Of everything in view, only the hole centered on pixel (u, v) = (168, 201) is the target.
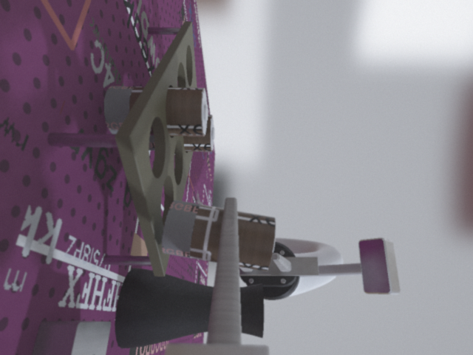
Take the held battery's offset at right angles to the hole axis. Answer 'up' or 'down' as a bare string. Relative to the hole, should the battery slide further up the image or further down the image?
up
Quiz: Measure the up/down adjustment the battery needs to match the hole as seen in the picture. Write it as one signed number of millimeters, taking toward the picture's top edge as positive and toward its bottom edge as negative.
+12.3 mm
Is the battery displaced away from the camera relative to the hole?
No
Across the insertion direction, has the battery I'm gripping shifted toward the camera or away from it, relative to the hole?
It has shifted toward the camera.
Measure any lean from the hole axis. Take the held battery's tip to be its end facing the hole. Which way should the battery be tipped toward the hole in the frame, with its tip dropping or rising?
dropping
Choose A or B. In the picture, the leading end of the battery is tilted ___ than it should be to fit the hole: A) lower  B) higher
B
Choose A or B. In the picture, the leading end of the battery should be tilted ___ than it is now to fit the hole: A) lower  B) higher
A
